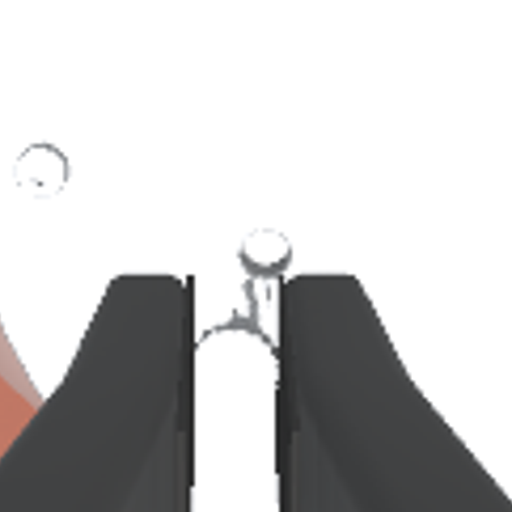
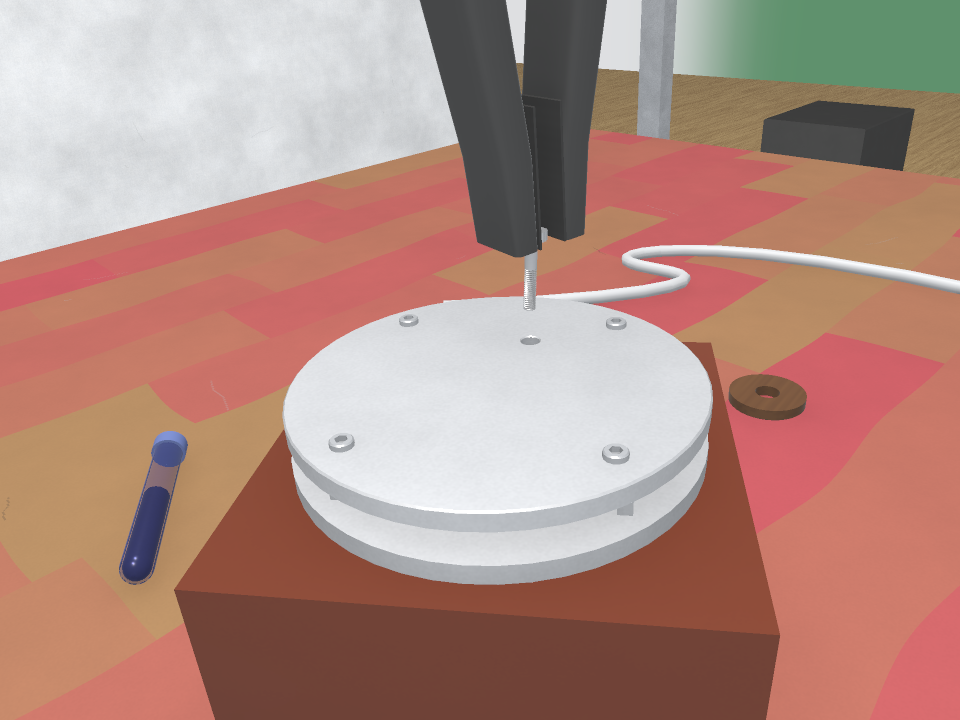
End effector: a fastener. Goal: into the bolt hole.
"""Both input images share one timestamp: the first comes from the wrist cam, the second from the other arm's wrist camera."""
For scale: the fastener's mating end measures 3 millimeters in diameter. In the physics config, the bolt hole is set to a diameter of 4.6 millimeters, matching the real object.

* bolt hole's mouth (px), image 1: [265, 255]
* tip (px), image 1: [255, 292]
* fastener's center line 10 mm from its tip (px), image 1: [244, 331]
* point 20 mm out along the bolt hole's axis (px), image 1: [261, 330]
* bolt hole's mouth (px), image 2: [530, 340]
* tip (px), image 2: [529, 308]
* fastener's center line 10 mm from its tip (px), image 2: [530, 268]
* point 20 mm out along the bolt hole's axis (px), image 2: [528, 262]
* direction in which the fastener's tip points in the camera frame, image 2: [0.00, 0.90, 0.43]
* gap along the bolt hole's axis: 8 mm
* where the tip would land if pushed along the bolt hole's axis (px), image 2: [530, 338]
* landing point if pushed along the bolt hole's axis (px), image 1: [256, 264]

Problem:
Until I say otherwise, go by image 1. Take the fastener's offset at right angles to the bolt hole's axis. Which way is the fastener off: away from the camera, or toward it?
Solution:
away

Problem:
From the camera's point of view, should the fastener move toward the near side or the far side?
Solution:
Toward the near side.

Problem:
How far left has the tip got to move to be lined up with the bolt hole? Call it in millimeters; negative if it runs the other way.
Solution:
-1

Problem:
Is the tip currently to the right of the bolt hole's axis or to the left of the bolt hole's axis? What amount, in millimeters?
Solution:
1 mm left

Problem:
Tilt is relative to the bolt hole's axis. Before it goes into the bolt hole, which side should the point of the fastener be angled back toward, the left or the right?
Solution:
It should be angled back toward the left.

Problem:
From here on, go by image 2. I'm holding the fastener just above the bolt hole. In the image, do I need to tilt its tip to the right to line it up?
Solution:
Yes

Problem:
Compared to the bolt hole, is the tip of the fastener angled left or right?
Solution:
Left.

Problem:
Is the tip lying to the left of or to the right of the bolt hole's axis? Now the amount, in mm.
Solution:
0 mm
